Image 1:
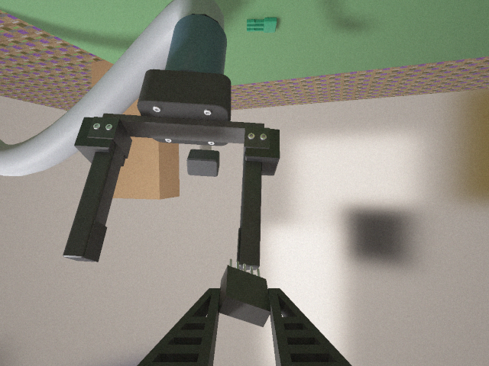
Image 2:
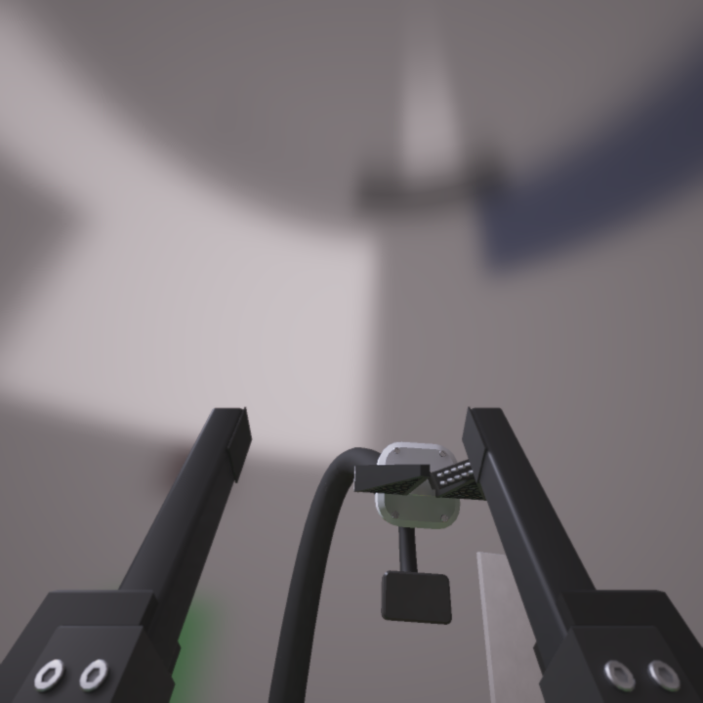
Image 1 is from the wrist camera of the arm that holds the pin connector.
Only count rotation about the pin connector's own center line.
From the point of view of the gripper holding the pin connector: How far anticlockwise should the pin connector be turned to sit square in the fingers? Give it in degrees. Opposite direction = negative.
+22.9

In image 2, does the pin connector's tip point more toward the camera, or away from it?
toward

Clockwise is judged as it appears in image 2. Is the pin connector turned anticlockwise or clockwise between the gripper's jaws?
anticlockwise

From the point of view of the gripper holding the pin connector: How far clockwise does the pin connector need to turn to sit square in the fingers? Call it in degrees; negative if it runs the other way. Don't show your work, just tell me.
-22.9
